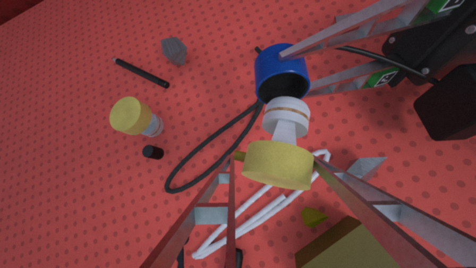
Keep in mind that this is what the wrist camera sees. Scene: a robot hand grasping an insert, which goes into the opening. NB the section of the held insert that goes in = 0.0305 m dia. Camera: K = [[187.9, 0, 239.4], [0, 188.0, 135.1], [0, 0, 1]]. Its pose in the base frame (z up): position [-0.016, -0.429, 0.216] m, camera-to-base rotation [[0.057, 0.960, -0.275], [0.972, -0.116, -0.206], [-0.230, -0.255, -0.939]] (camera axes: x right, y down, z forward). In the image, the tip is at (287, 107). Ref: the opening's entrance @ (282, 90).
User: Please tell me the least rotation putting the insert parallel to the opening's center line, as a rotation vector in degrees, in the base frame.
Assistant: [-3, -2, 16]
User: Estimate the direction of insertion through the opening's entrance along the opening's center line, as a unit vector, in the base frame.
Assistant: [-0.98, 0.00, -0.18]
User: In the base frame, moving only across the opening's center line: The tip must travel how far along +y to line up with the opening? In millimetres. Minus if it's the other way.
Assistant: -2.7
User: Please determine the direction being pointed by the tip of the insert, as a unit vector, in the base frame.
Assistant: [-0.95, 0.27, -0.14]
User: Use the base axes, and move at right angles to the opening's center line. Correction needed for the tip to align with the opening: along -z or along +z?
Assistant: +z
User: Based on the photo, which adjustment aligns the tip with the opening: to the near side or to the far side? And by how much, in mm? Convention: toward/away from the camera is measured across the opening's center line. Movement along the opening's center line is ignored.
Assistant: near side, 12.8 mm
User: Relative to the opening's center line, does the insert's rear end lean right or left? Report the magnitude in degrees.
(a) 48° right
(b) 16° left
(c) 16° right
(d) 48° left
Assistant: b
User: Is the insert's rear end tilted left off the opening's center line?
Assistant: yes
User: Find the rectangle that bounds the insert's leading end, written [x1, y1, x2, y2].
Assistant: [268, 96, 307, 117]
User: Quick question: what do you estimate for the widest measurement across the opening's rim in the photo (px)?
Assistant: 48 px
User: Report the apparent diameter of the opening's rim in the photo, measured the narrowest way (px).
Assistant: 29 px
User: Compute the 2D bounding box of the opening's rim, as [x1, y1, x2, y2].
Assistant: [259, 73, 306, 104]
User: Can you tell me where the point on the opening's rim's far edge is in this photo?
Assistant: (284, 104)
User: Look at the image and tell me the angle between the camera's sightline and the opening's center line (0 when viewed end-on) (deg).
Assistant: 52°
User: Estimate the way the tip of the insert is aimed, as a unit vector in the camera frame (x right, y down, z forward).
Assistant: [0.24, -0.91, 0.34]
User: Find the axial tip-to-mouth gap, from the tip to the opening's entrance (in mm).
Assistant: 5.2 mm
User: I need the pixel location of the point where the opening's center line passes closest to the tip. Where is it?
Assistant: (283, 97)
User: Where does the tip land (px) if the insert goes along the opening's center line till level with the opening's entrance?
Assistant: (286, 101)
